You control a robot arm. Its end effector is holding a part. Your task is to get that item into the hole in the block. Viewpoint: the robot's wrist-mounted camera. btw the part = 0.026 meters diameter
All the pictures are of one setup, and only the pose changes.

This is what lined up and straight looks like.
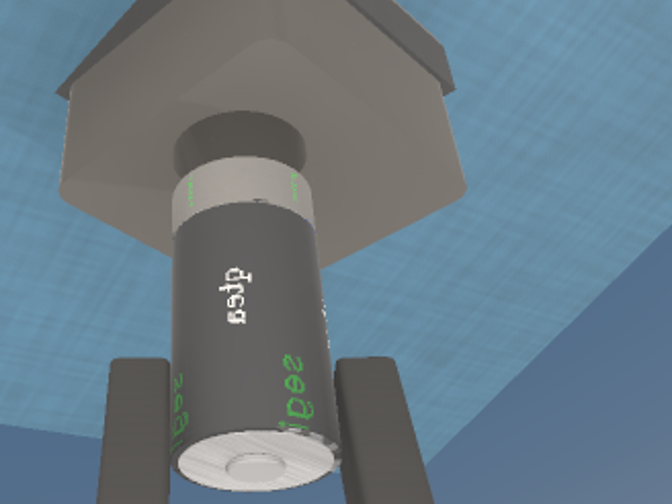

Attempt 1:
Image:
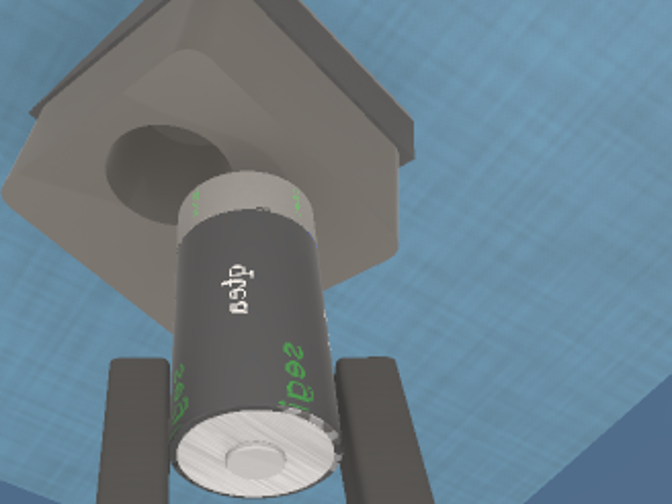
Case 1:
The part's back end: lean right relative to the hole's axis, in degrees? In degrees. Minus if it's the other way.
9.1
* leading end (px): (245, 220)
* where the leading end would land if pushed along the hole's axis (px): (250, 195)

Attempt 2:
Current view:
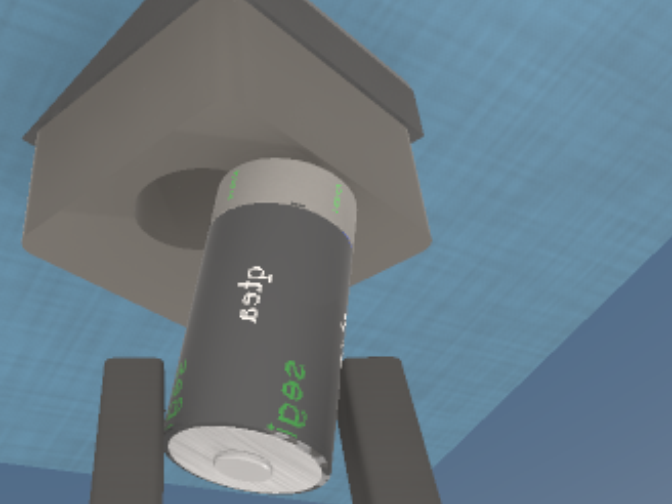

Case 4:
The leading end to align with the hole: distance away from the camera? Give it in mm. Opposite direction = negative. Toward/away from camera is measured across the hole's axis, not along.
4.9

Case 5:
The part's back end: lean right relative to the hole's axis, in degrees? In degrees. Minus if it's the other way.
-11.6
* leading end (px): (286, 202)
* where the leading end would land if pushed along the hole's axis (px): (285, 191)

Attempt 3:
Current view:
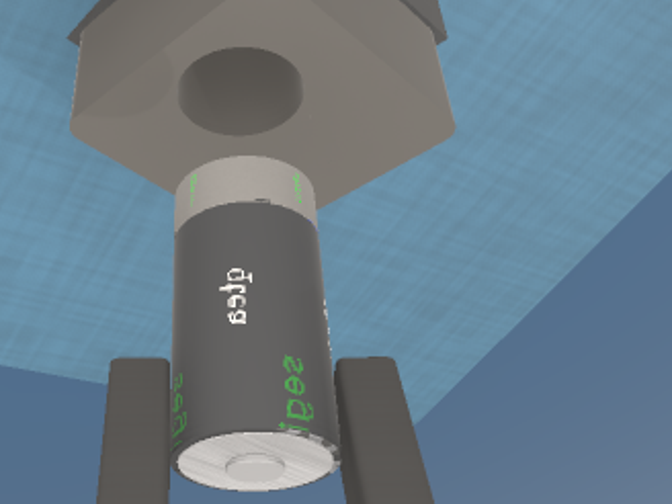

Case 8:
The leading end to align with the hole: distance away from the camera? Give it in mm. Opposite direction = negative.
0.0

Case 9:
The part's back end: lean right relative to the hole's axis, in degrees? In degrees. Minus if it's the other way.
0.0
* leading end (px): (244, 198)
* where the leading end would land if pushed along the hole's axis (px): (240, 93)

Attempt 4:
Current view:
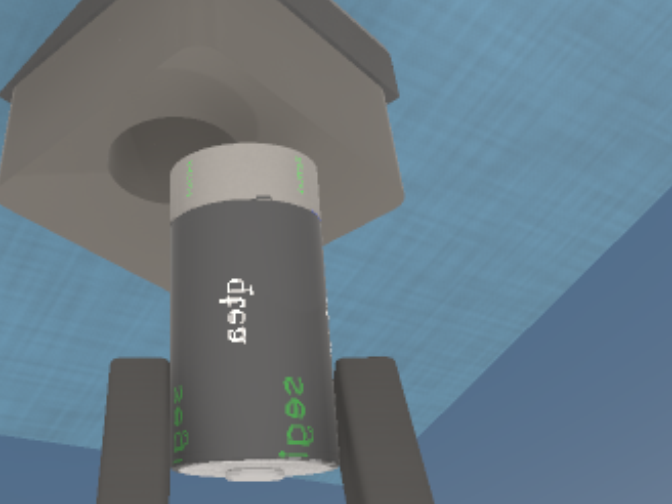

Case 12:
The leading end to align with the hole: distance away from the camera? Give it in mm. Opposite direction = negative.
9.1
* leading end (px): (243, 173)
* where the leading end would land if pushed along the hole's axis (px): (240, 130)

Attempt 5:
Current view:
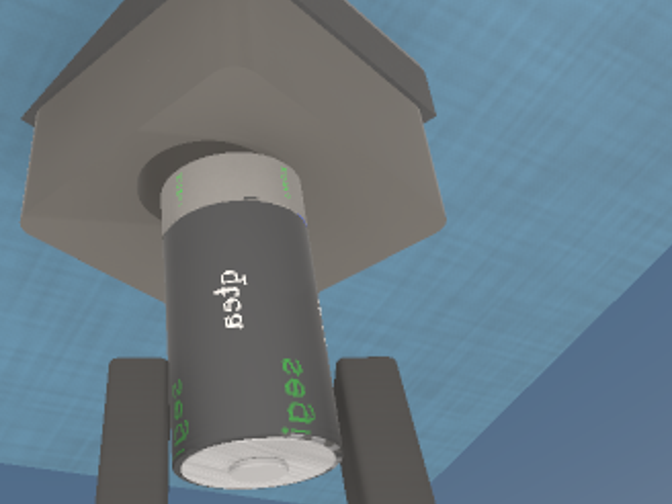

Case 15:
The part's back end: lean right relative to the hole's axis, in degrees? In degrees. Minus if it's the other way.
2.6
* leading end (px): (230, 193)
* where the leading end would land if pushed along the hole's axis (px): (230, 187)

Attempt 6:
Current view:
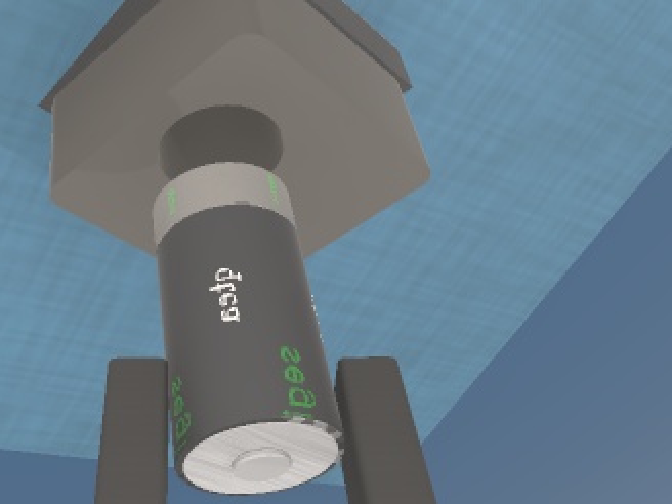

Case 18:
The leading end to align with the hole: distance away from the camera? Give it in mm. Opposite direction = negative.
4.5

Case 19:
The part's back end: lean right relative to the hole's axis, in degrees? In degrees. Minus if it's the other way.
0.7
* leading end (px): (221, 208)
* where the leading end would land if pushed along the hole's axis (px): (211, 137)

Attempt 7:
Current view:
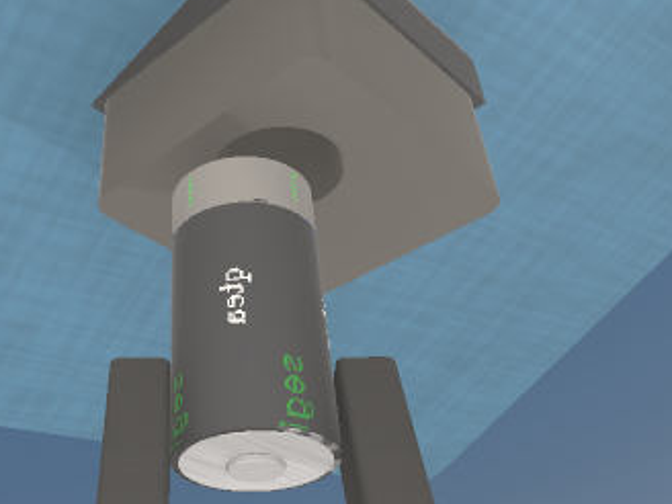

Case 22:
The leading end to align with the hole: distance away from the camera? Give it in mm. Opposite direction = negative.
4.8

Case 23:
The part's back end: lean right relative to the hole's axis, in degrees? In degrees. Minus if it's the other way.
0.0
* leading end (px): (241, 199)
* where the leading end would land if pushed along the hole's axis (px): (239, 158)
